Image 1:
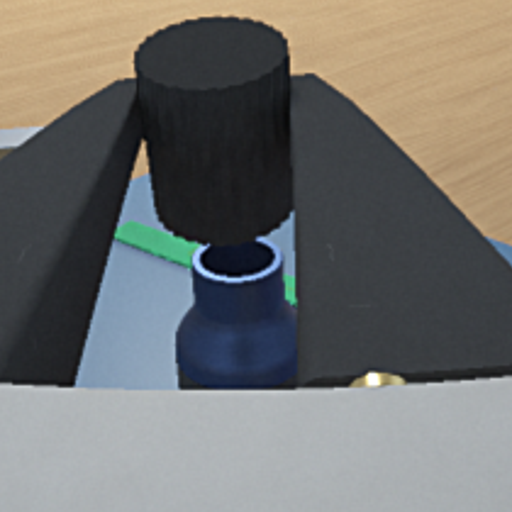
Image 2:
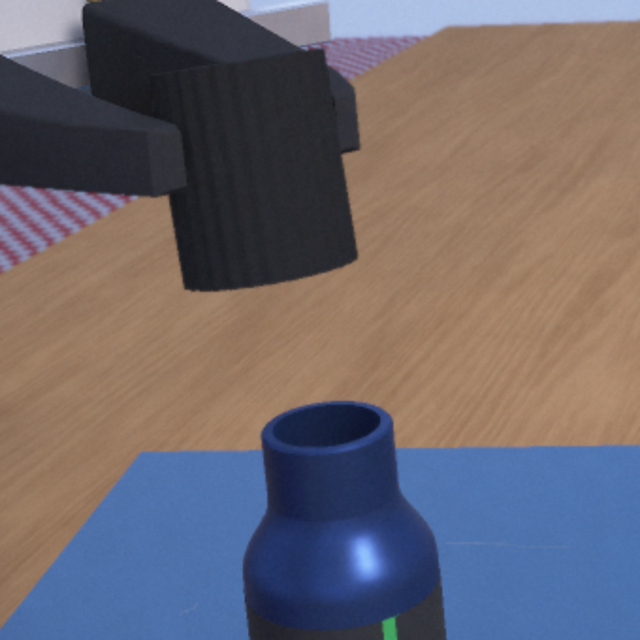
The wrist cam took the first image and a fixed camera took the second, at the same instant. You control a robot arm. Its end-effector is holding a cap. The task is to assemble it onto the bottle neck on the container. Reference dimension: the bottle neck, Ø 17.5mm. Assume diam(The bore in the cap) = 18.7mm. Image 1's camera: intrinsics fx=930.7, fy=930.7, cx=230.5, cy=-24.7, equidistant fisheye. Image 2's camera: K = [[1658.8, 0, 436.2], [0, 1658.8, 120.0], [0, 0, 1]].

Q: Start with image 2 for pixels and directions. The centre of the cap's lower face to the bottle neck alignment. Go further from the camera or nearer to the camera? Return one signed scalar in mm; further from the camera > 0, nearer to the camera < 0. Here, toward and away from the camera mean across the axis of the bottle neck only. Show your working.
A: Image 2: bottom at [271, 271], bottle neck at [326, 425]
Image 1: bottom at [225, 201], bottle neck at [237, 257]
Let g be the gap along the axis, d the offset away from image 2's camera, and s the offset to the right in image 2
s ≈ -5.1 mm
In image 2 it looks 21.2 mm out along the axis: 0.93 g + 0.38 d = 21.2
In image 1 it looks 9.6 mm out along the axis: 0.85 g - 0.44 d + 0.28 s = 9.6
Solving: g = 18.5 mm, d = 10.6 mm
=> -10.6
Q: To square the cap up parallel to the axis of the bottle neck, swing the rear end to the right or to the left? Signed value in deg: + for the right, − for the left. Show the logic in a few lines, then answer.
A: Bottom at [271, 271]
20 mm back along its center line: [247, 126]
If it were straight, that would be at [256, 128]
The difference has a component of 9.0 px to the left
At about 7.52 px/mm, that's 9.0 / 7.52 = 1.2 mm
Its rear end leans asin(1.2 / 20) = 3° that way, so its bottom points to the right
=> +3
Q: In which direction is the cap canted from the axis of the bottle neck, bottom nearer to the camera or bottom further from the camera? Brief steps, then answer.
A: If it were straight, the cap would be seen about 73° from end-on
It's seen about 82° from end-on
Its rear end leans 82 - 73 = 9° further from the camera, so its bottom points nearer to the camera
=> nearer
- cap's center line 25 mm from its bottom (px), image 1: [212, 72]
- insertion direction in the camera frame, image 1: [0.05, 0.97, 0.24]
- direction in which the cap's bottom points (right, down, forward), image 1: [0.07, 0.92, 0.40]
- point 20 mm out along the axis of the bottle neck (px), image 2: [311, 280]
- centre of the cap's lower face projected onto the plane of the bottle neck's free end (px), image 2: [285, 400]
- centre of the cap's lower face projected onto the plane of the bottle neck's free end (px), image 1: [230, 292]
